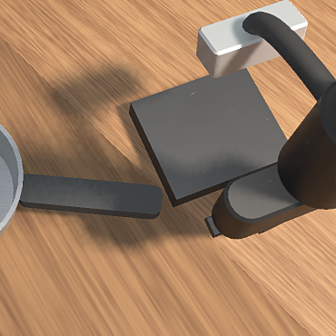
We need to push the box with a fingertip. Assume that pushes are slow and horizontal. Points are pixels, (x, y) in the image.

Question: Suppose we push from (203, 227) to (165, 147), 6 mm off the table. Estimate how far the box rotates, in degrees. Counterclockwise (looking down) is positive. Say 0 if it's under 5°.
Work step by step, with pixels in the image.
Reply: In the image, it goes mostly up.
The center of mass is at (209, 132).
The push's line passes left of the center of mass.
Pushing up, left of the center of mass, turns it clockwise.
Answer: -30
